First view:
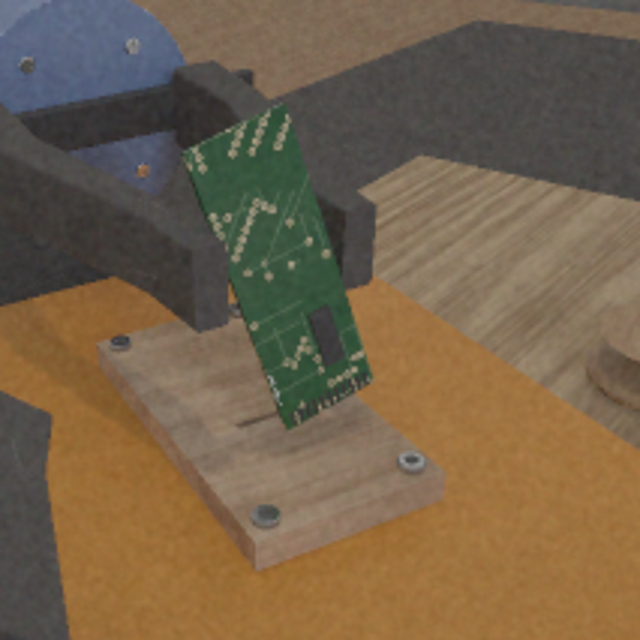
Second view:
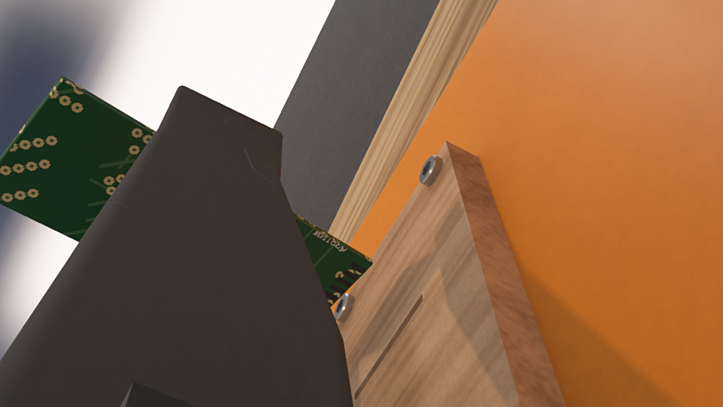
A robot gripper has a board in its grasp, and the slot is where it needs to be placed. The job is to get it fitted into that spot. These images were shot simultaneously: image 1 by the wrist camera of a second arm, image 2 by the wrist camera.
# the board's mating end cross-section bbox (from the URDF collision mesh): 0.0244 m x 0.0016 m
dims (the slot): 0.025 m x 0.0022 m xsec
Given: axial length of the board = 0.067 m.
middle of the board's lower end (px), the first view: (330, 405)
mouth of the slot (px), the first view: (281, 412)
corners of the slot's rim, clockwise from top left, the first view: (234, 424), (321, 395), (326, 400), (238, 429)
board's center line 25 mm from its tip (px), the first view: (297, 310)
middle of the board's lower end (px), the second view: (331, 303)
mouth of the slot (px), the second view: (387, 348)
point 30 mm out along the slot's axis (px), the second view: (238, 282)
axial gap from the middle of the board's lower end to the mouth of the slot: 9 mm
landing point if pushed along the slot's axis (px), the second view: (372, 322)
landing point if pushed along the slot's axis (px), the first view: (328, 437)
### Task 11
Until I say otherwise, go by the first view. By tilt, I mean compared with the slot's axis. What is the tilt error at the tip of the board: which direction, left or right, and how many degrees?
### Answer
Right, 19°
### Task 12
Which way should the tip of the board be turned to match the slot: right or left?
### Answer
Left
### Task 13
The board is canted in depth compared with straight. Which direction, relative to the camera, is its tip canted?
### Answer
Toward the camera
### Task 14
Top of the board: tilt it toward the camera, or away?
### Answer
Toward
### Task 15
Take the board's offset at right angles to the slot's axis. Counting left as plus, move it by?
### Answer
12 mm
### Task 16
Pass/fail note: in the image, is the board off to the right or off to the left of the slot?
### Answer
Off to the right
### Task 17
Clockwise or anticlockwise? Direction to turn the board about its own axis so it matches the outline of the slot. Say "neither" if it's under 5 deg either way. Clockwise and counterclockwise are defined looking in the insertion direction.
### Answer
neither
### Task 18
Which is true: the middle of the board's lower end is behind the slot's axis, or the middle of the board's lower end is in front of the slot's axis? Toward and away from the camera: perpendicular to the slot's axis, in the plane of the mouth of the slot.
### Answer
in front
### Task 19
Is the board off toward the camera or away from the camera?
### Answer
toward the camera
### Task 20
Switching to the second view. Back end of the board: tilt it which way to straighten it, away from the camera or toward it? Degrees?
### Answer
Away from the camera, 20°
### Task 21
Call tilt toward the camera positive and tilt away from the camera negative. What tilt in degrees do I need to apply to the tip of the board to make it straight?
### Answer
+20°
